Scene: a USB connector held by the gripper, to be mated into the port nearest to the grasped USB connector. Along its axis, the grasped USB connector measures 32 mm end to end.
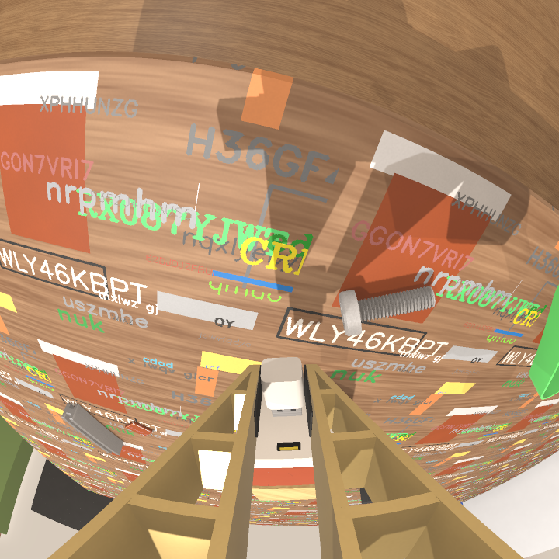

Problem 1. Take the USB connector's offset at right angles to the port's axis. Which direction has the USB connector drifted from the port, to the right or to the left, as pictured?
It has drifted to the right.
